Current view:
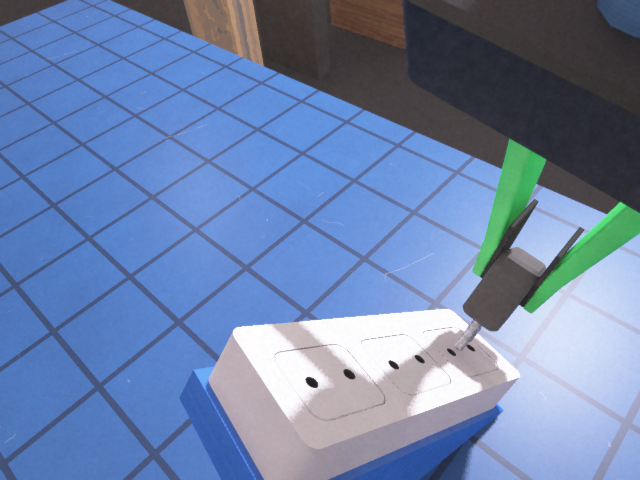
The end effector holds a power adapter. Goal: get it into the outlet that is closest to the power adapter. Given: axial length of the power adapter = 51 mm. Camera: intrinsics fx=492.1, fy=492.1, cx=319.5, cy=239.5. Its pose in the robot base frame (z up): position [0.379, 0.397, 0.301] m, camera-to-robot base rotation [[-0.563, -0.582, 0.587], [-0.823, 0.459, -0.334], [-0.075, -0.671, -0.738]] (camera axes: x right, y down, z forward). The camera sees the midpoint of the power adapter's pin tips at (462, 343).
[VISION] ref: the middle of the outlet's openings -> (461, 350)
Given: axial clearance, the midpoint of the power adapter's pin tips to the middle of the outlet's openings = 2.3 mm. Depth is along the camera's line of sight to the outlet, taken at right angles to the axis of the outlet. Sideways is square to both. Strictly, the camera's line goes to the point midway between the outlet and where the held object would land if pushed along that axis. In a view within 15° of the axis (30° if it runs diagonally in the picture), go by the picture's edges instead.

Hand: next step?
Tilt the power adapter's back end 4° closer to the camera, pivoting on its tip. Twist it 15° clockwise, as seen from its back end. Move the power adapter 1 mm right and 1 mm closer to the camera. Then slide it straight in.
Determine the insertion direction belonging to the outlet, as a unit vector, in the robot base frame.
[0.00, 0.62, -0.78]
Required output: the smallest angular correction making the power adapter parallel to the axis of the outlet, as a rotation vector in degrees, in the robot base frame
[-4, -1, -1]
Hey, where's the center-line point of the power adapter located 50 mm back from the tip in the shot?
(526, 259)
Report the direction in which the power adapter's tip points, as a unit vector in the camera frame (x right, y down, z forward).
[-0.48, 0.82, 0.31]
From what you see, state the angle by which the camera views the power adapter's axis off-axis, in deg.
71°
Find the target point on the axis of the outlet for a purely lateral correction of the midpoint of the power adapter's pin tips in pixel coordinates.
(464, 346)
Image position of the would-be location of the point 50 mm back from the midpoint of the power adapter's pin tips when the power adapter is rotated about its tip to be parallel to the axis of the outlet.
(525, 260)
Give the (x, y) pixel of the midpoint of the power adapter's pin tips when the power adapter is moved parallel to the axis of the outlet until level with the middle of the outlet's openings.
(459, 347)
